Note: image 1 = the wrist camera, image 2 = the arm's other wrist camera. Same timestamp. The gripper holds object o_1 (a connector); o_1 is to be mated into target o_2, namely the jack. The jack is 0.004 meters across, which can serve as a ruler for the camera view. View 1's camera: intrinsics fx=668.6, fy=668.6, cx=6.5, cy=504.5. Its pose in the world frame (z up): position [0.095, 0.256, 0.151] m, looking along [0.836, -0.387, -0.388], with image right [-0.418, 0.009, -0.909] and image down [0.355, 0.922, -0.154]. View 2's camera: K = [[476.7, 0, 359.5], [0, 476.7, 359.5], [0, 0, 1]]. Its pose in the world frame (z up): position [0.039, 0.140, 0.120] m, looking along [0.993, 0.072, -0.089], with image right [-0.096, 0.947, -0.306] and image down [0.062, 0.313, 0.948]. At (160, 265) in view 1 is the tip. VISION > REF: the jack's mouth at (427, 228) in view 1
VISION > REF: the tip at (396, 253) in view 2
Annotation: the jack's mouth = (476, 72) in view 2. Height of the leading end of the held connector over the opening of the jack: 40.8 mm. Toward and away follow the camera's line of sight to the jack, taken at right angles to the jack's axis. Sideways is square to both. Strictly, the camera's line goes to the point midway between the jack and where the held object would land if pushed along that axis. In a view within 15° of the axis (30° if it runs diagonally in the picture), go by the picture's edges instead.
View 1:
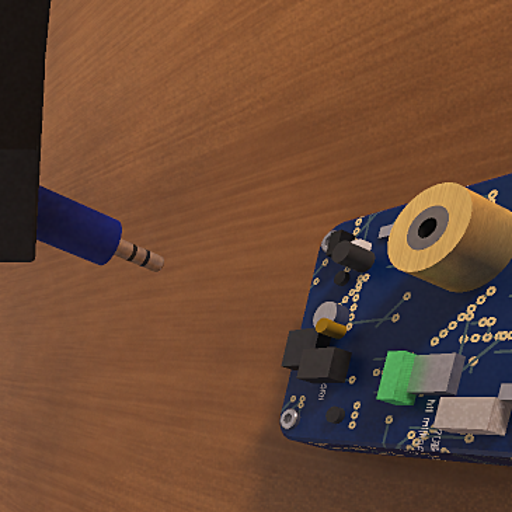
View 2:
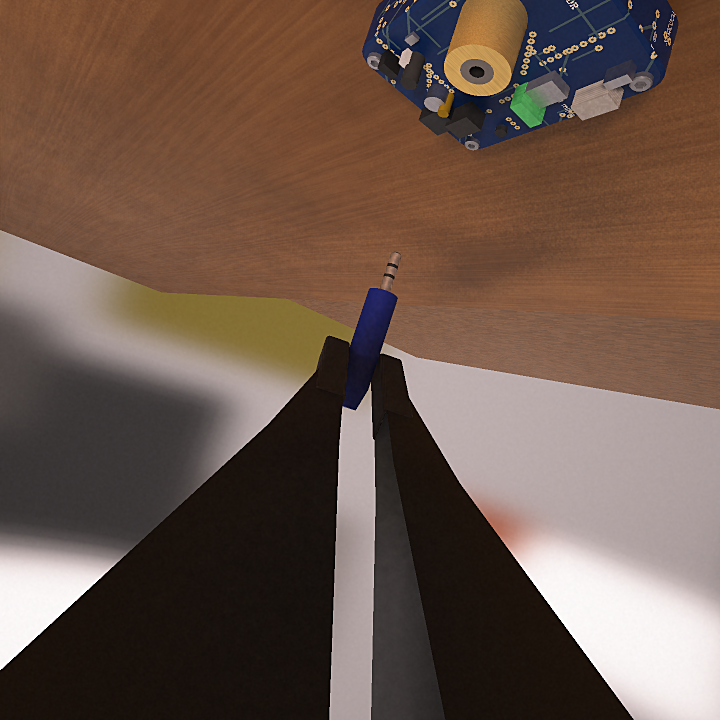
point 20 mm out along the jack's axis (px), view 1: (357, 194)
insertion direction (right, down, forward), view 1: [0.91, 0.15, 0.39]
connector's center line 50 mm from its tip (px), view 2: (346, 404)
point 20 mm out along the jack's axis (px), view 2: (454, 143)
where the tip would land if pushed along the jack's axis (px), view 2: (434, 136)
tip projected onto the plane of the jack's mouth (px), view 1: (297, 314)
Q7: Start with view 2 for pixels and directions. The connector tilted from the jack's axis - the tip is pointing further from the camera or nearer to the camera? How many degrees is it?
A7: further, 3°
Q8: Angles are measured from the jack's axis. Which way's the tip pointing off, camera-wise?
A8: Away from the camera.
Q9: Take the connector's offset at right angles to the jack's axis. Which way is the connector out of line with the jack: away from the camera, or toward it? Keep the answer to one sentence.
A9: It is out of line away from the camera.
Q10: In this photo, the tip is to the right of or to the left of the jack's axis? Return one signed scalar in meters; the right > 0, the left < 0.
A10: -0.0059
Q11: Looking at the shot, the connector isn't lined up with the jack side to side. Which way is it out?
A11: Left
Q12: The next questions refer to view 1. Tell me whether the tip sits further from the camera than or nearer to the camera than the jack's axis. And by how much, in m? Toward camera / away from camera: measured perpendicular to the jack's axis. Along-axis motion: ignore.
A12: further, 0.0213 m
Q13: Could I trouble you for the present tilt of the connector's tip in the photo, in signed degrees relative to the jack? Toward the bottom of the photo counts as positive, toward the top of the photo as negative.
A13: +3°
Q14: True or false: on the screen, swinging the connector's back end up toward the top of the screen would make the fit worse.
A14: True
